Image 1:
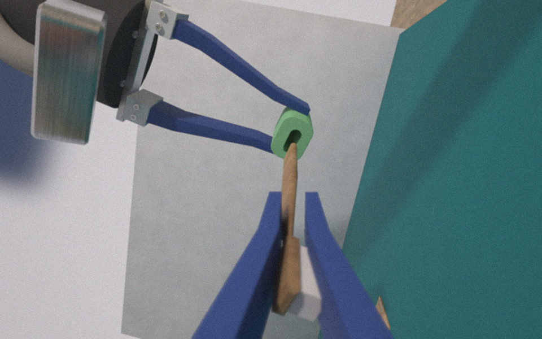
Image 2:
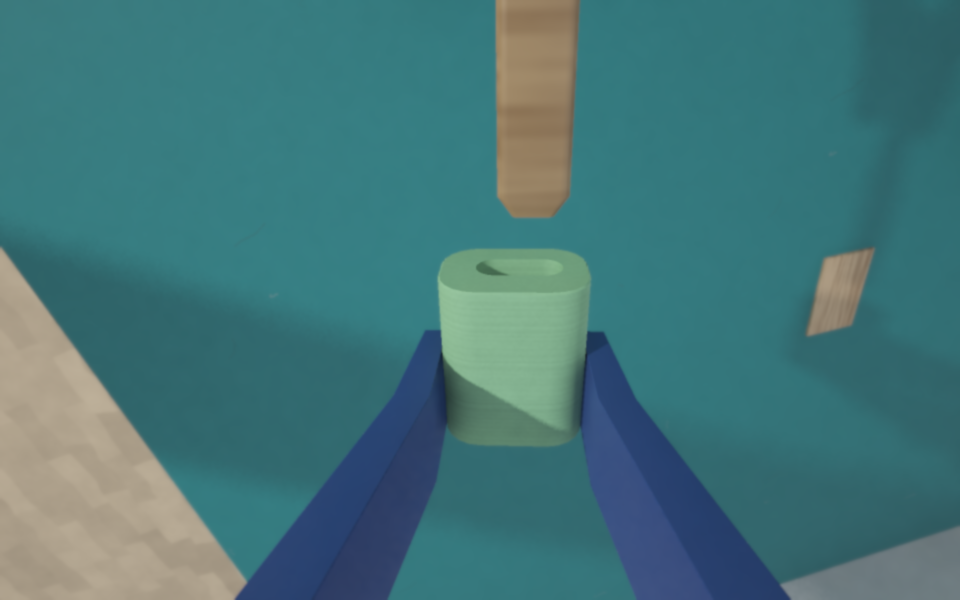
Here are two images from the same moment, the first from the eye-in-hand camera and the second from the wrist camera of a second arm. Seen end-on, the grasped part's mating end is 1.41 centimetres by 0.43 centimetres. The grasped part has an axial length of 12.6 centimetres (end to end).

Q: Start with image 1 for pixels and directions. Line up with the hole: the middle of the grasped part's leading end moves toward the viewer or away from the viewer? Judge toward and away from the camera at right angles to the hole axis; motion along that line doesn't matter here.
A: Toward
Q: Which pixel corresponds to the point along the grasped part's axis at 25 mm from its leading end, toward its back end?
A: (290, 165)
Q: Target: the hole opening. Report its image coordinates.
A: (292, 141)
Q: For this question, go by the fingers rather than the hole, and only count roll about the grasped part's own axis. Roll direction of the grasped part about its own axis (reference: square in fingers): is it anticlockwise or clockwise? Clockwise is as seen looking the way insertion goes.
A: Clockwise
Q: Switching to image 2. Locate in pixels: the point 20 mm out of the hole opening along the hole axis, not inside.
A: (520, 171)
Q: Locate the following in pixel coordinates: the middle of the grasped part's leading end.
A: (533, 215)
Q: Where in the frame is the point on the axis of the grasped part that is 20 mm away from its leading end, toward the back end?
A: (535, 109)
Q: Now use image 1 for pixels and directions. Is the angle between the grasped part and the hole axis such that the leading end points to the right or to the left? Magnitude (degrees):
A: 0.0 degrees
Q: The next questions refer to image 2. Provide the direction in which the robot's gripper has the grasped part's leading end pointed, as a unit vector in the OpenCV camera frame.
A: [0.02, 0.89, 0.45]
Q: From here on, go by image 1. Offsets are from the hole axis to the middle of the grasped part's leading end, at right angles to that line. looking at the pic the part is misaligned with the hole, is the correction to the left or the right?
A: to the right
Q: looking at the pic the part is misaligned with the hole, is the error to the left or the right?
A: to the left
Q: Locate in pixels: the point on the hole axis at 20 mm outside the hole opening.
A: (292, 151)
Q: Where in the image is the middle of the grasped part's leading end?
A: (290, 150)
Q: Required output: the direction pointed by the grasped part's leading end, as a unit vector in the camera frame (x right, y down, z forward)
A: [0.07, -0.39, 0.92]
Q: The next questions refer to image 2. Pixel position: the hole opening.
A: (519, 267)
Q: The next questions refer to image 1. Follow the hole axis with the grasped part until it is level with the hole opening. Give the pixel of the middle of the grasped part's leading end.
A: (290, 145)
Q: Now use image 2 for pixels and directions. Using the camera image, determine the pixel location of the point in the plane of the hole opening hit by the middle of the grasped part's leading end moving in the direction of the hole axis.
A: (532, 267)
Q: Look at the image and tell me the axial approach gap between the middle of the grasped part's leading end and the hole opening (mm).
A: 11.2
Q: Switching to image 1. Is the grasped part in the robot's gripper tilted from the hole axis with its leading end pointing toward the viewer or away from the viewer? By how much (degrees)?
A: 0.0 degrees
